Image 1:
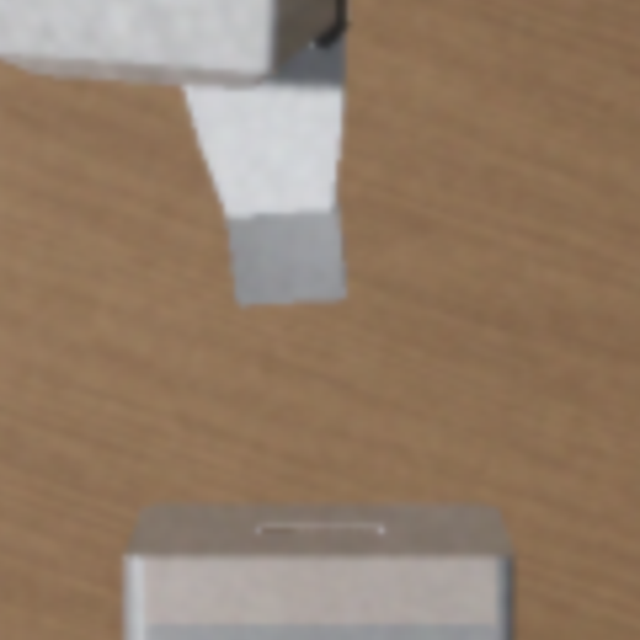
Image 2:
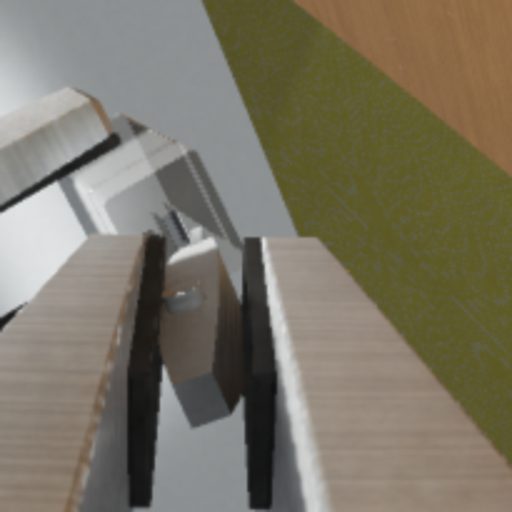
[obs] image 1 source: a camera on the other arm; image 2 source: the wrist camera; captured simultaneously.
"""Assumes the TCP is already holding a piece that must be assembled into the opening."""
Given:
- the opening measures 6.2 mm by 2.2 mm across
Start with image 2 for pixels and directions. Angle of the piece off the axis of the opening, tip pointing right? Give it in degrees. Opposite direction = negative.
20
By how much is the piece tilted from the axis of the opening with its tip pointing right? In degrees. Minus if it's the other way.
20
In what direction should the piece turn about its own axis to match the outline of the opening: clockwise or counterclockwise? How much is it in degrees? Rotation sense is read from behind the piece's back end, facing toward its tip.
Counterclockwise, 4 degrees
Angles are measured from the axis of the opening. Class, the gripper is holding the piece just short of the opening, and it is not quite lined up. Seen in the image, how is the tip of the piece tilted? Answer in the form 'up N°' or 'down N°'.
up 4°
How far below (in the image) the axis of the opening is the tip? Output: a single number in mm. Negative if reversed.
-1
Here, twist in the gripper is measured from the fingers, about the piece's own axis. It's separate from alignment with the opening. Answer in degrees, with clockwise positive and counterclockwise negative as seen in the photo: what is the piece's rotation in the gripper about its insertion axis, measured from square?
-23°
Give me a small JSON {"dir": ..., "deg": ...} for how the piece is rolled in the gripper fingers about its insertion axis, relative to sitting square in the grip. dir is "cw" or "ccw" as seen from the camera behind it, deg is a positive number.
{"dir": "ccw", "deg": 23}
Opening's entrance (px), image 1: [319, 529]
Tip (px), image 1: [292, 296]
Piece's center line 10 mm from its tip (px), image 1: [272, 109]
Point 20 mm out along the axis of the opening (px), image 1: [319, 129]
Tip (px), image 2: [204, 246]
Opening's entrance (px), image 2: [178, 233]
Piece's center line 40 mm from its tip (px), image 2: [201, 384]
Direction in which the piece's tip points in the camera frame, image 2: [-0.01, -0.31, 0.95]
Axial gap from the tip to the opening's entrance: 12 mm
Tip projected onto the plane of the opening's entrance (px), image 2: [174, 224]
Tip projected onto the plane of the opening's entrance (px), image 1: [292, 529]
